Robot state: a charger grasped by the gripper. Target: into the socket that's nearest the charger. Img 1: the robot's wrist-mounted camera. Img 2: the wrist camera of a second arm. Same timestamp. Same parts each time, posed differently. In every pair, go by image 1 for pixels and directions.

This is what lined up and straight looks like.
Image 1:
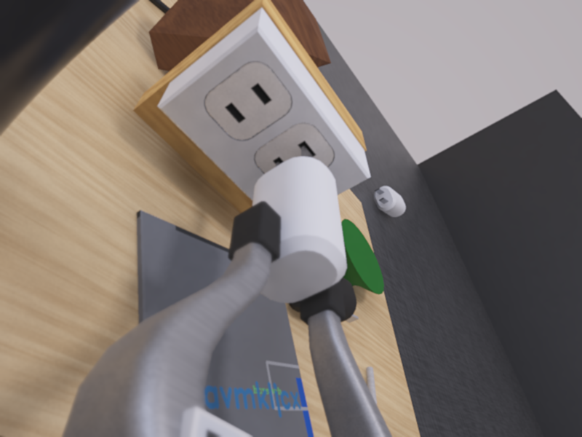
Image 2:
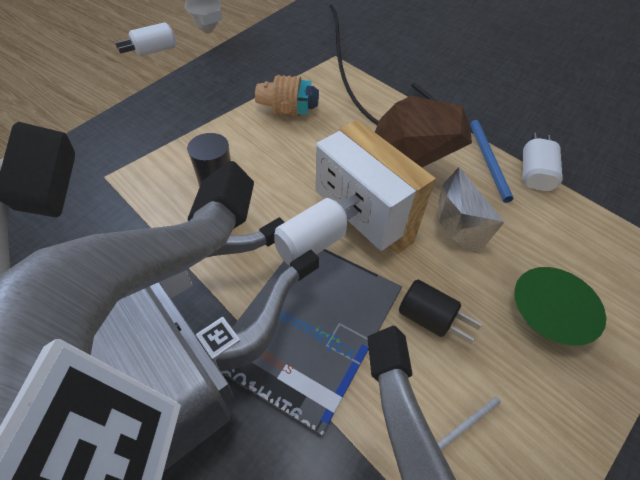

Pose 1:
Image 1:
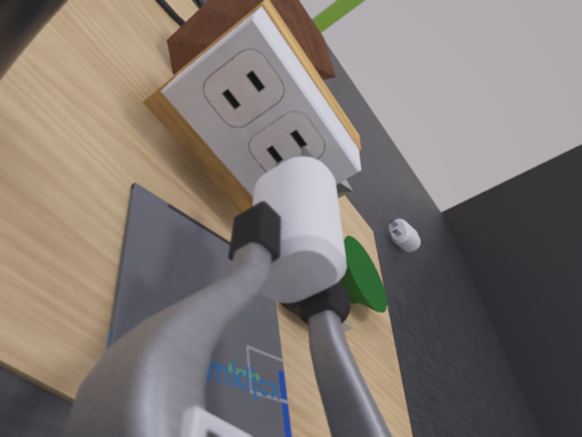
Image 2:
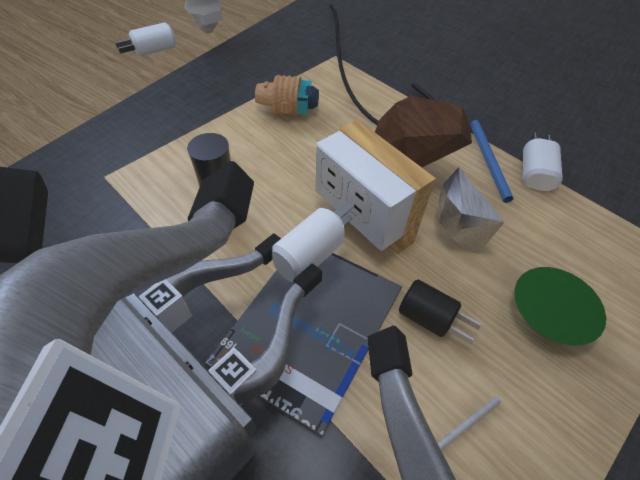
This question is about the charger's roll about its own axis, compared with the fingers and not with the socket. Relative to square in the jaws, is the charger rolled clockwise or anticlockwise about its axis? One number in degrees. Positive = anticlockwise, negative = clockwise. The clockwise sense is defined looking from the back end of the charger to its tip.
0
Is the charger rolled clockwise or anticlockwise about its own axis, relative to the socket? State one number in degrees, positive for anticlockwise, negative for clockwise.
0
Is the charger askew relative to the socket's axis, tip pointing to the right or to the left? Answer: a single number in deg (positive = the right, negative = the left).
-6
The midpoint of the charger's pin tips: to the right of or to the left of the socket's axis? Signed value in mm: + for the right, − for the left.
4.2
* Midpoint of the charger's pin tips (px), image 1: (294, 159)
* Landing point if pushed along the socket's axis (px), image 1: (296, 148)
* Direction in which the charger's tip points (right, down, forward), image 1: [0.00, -0.65, 0.76]
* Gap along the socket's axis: 10.7 mm

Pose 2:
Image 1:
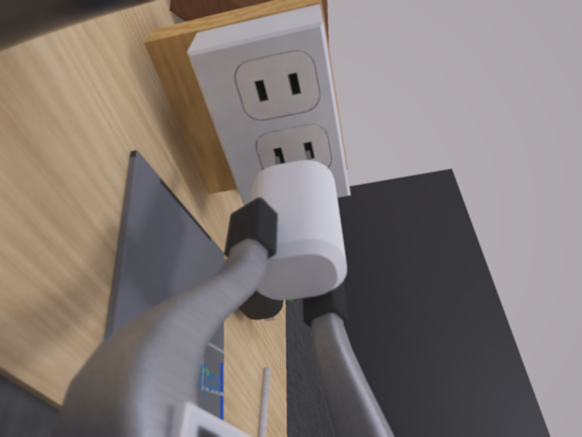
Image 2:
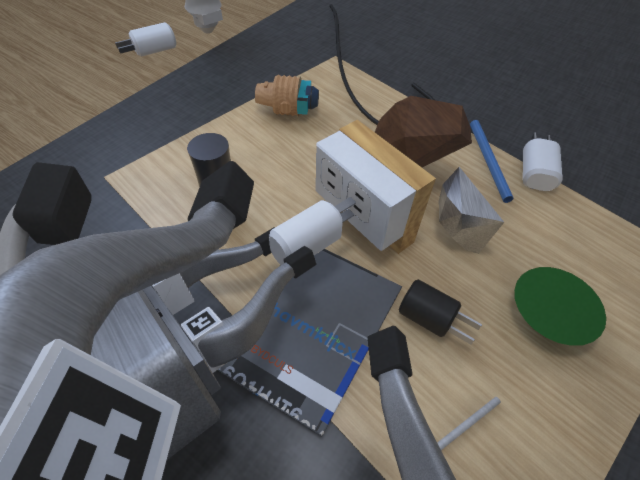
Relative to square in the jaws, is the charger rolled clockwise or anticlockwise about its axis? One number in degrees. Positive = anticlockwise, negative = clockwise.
-24
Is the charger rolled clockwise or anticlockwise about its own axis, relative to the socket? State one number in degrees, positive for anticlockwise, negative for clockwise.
0
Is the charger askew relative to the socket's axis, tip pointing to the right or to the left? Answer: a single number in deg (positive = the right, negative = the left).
0
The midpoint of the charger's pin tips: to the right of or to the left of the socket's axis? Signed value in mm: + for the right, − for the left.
-0.2
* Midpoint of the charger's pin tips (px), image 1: (293, 159)
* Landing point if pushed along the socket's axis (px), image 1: (293, 153)
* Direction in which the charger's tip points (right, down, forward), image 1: [0.00, -0.65, 0.76]
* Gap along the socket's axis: 5.2 mm
